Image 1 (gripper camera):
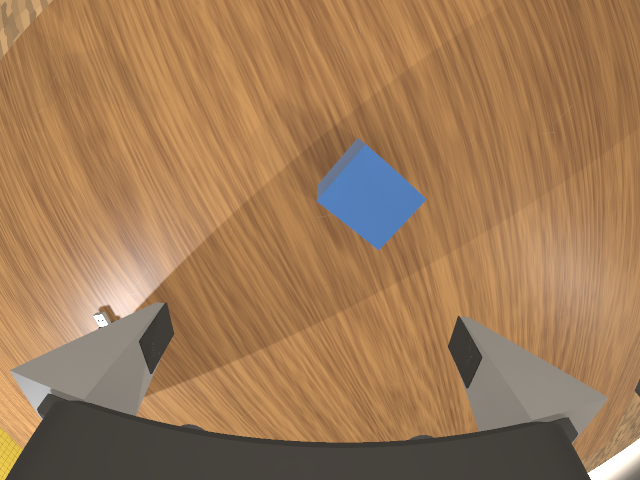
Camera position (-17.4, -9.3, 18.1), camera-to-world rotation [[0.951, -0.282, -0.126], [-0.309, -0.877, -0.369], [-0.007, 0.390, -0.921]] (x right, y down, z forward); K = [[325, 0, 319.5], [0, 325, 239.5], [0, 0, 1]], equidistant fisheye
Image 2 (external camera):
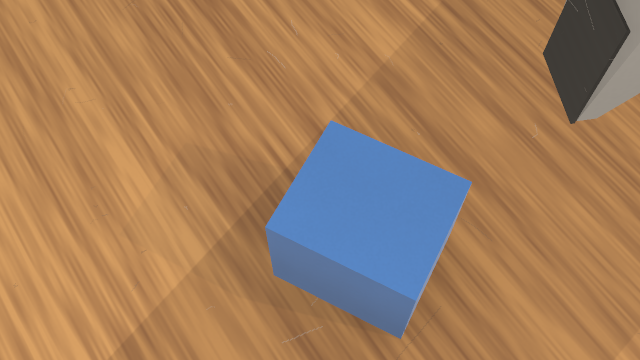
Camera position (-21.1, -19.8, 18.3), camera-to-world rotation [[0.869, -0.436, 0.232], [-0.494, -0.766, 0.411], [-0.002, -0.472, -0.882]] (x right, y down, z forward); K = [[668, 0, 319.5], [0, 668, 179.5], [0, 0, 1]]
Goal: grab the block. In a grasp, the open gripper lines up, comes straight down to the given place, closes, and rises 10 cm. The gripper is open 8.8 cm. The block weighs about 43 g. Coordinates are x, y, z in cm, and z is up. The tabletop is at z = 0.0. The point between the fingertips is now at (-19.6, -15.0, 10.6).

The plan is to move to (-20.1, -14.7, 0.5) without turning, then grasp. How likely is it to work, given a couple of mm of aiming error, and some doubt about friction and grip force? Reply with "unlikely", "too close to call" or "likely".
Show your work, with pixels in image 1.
Open fingertips: (232, 212) and (383, 219)
Their height above the table: 0.5 cm
Way in: a finger hits the block at (395, 227).
Answer: unlikely

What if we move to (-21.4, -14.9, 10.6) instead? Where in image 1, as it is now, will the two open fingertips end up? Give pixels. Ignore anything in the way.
(128, 324) and (396, 345)

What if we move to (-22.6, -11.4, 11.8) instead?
(34, 257) and (325, 282)
